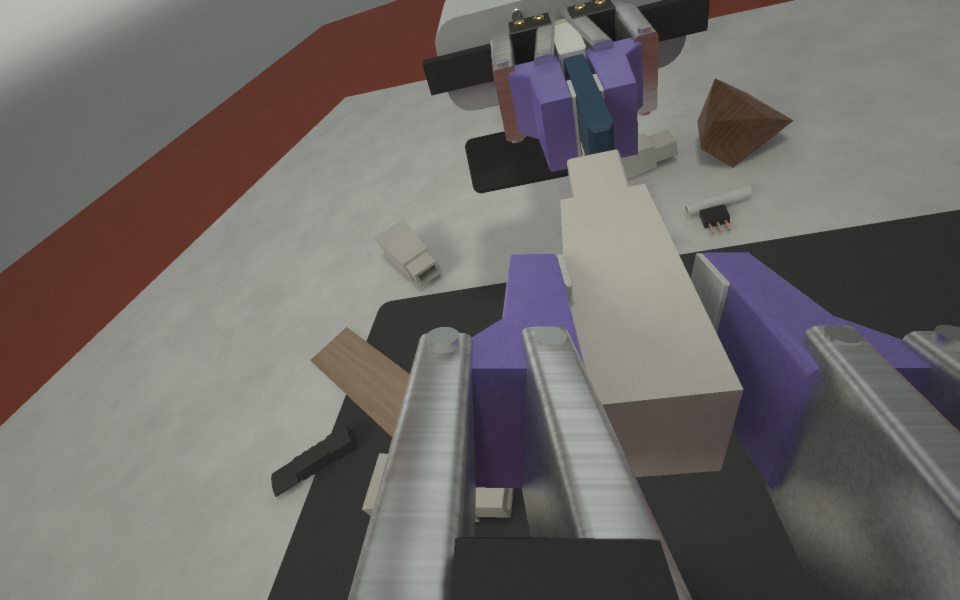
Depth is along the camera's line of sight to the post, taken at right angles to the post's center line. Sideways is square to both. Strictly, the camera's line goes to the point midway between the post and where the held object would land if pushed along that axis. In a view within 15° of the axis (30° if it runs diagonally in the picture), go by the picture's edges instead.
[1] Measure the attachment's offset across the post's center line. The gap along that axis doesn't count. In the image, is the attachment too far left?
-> Yes
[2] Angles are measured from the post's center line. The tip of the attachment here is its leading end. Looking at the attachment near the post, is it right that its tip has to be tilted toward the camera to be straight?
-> No
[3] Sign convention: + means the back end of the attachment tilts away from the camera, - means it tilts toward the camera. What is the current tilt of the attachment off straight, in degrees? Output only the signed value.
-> +5
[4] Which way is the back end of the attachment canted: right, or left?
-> It's canted left.
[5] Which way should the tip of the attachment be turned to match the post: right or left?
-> Left
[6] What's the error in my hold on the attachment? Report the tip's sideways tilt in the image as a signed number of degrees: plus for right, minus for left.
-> 3°
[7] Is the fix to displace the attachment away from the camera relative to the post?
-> No
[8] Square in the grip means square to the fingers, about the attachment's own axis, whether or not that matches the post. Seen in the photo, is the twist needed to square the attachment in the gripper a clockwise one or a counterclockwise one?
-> It's a clockwise twist.
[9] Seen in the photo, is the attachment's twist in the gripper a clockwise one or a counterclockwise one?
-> It's a counterclockwise twist.
